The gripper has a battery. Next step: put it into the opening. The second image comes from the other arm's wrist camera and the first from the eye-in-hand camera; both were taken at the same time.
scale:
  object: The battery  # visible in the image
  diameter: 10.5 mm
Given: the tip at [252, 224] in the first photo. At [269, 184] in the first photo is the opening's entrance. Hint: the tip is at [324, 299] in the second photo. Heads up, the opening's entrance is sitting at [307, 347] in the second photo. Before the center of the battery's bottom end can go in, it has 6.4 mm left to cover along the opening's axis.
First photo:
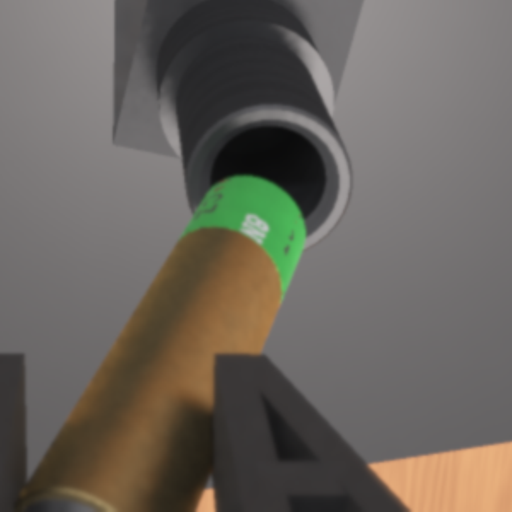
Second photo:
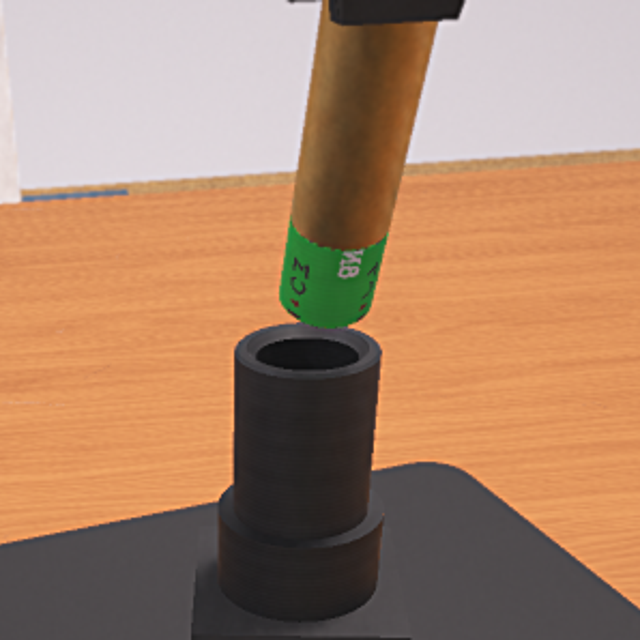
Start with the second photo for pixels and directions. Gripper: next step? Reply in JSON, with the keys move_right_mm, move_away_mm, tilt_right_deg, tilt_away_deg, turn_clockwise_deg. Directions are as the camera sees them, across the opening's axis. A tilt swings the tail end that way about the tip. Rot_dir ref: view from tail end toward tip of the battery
{"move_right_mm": -1.7, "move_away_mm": 2.1, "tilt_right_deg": -6, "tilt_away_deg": 20, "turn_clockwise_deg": 0}
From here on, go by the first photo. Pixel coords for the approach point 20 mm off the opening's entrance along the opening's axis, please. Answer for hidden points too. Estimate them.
[300, 294]
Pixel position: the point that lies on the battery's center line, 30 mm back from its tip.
[151, 422]
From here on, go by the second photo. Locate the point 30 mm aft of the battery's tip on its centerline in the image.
[376, 28]
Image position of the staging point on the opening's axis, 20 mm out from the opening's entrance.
[316, 166]
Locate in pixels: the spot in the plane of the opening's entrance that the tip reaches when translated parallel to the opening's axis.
[321, 354]
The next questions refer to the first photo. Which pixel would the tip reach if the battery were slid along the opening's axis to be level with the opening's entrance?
[245, 193]
